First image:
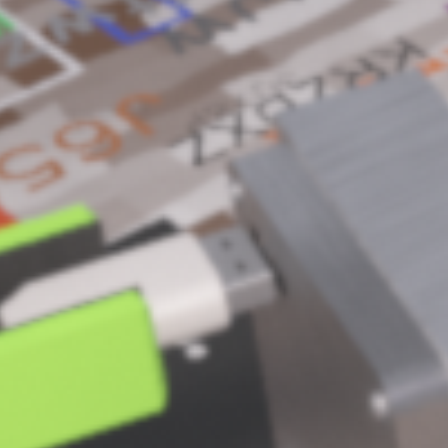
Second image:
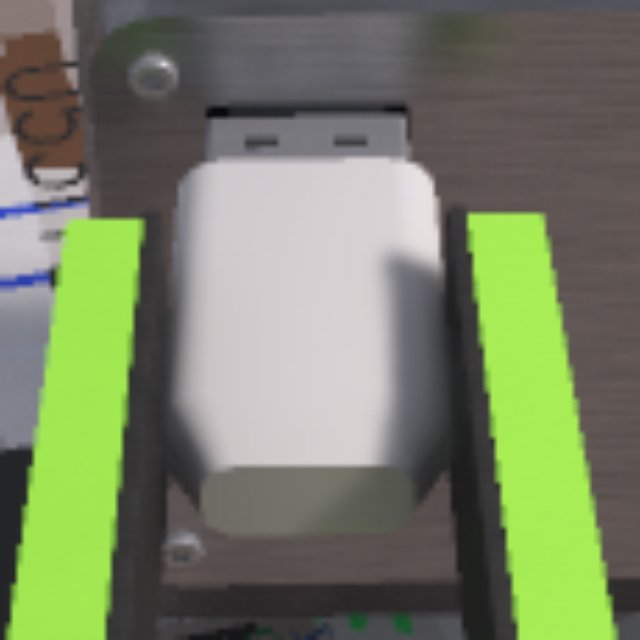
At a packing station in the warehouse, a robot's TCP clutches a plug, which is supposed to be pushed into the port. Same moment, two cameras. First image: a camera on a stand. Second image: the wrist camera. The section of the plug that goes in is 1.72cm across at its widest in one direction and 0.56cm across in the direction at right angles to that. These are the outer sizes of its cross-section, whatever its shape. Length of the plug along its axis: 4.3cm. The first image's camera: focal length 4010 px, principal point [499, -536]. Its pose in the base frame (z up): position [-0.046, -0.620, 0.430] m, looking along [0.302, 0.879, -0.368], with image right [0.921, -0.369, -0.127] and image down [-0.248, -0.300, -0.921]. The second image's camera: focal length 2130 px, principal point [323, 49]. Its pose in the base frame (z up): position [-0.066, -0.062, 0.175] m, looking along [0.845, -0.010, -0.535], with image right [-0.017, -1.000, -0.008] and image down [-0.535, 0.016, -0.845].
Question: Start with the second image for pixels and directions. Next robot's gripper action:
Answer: It's lined up and straight, so slide it straight in.
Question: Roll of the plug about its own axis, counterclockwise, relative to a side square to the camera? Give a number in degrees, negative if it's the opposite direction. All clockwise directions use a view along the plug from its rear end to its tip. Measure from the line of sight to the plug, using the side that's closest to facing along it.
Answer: 0.6
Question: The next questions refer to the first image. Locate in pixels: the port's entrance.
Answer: [268, 260]
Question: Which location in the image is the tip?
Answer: [259, 261]
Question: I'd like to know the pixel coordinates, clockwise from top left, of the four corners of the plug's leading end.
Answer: [240, 223], [272, 272], [278, 301], [246, 251]
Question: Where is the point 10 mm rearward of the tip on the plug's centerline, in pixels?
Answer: [202, 280]
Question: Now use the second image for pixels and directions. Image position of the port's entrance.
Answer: [307, 133]
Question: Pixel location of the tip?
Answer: [306, 141]
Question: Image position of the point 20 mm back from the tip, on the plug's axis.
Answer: [306, 290]
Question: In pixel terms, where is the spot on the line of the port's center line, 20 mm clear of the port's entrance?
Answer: [310, 278]
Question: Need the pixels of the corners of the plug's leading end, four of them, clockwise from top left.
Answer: [205, 115], [406, 113], [405, 167], [208, 169]
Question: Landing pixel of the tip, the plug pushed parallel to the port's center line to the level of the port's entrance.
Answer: [306, 131]
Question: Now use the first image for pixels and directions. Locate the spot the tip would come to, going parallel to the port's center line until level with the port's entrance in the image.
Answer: [267, 259]
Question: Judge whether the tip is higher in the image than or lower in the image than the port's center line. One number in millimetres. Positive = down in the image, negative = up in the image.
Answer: -0.2
